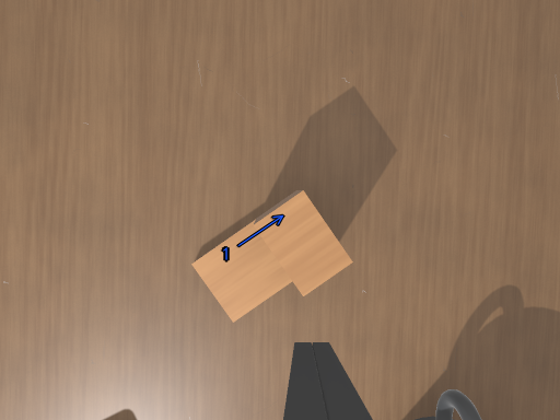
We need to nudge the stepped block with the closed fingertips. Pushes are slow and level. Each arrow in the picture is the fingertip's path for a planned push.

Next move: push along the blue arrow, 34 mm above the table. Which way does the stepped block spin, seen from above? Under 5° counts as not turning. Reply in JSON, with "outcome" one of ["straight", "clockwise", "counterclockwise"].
{"outcome": "clockwise"}
